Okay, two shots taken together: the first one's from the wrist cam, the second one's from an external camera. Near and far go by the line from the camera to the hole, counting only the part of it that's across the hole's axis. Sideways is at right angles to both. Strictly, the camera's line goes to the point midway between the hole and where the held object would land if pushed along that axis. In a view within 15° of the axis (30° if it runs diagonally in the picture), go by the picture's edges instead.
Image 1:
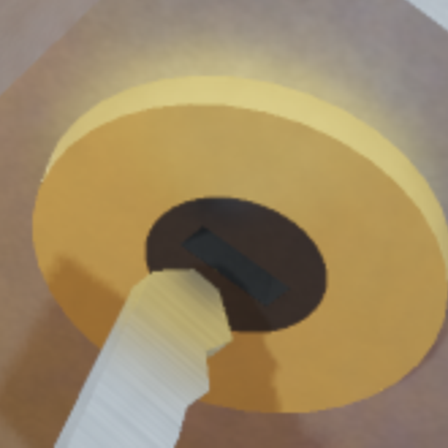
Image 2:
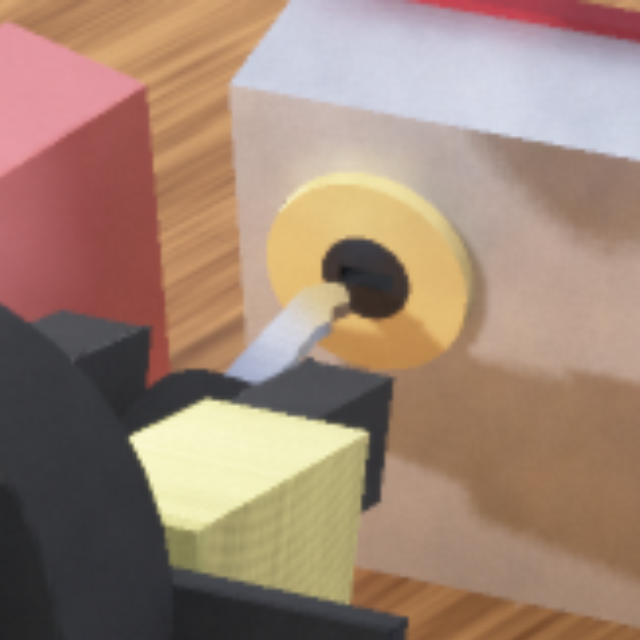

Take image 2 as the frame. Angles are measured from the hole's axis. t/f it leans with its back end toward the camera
false

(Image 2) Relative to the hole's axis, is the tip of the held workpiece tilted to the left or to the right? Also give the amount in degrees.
6 deg right

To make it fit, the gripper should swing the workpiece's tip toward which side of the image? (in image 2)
Left
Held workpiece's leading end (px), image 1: (196, 287)
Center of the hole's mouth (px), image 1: (235, 266)
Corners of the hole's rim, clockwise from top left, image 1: (180, 244), (203, 225), (290, 287), (266, 306)
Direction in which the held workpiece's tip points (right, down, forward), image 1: [0.35, -0.45, 0.82]
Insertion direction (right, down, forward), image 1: [0.25, -0.53, 0.81]
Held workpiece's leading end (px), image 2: (337, 290)
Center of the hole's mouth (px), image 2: (365, 278)
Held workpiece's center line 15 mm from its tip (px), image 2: (287, 345)
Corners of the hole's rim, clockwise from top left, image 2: (339, 264), (392, 275), (392, 292), (339, 281)
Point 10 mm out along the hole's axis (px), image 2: (341, 316)
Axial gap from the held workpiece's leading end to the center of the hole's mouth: 4.4 mm
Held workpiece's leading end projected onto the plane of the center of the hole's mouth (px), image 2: (348, 274)
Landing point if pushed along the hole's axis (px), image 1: (207, 245)
